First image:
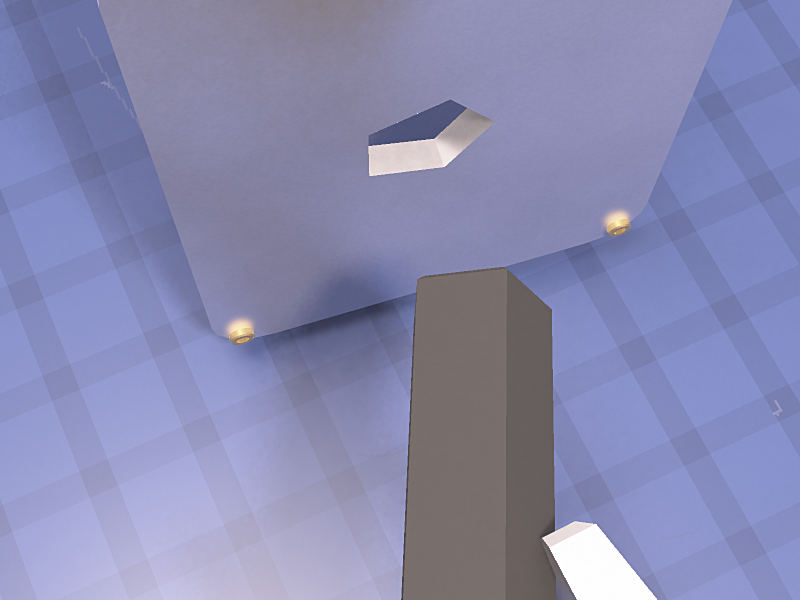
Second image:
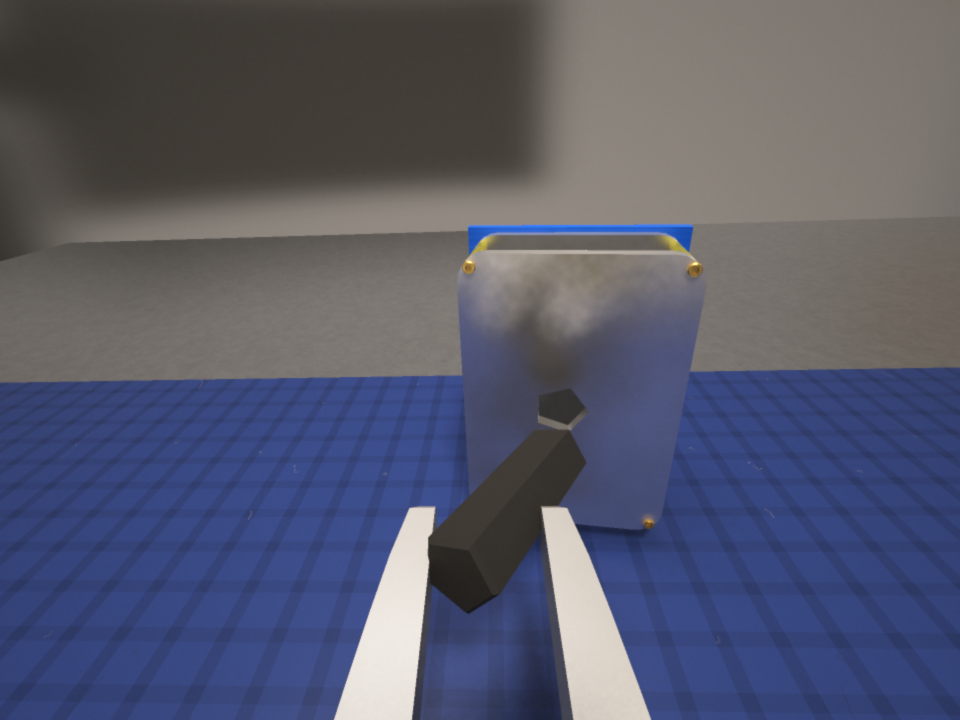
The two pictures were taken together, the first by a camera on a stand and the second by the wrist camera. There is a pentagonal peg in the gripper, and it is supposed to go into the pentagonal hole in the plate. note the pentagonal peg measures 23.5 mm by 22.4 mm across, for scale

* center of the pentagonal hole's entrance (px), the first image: [425, 140]
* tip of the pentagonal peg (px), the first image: [476, 298]
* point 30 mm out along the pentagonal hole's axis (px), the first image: [481, 295]
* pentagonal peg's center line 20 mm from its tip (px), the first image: [474, 408]
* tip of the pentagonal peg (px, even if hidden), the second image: [557, 451]
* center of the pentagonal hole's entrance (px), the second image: [560, 410]
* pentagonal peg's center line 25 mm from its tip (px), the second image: [532, 482]
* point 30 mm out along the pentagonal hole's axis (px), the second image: [560, 451]
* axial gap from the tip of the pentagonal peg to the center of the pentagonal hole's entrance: 30.5 mm
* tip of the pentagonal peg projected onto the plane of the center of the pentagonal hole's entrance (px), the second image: [558, 410]
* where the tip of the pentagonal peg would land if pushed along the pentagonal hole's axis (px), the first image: [419, 141]
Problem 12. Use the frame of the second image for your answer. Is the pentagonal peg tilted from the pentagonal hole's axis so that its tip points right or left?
right
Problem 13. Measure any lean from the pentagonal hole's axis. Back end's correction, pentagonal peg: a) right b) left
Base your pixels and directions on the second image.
a
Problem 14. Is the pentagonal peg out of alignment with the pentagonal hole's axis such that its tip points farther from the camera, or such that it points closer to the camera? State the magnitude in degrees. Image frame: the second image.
10° farther
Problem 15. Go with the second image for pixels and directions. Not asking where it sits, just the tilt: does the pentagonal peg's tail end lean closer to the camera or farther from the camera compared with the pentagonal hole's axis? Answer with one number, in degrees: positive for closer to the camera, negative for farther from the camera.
10
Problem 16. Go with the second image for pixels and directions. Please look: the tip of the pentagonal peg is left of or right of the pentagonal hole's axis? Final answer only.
left
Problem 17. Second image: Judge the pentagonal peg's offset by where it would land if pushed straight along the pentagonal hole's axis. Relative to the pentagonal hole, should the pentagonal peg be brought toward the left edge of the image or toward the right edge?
It should be brought toward the right edge.
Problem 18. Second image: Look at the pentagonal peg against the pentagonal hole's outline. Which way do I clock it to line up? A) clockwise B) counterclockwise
B
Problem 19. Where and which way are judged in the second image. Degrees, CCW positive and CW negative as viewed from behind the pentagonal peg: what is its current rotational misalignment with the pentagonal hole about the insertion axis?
-2°
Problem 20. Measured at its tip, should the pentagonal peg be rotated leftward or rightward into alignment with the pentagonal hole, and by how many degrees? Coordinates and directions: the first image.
Leftward, 18°
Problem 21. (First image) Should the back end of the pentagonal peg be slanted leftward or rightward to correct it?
It should be slanted rightward.
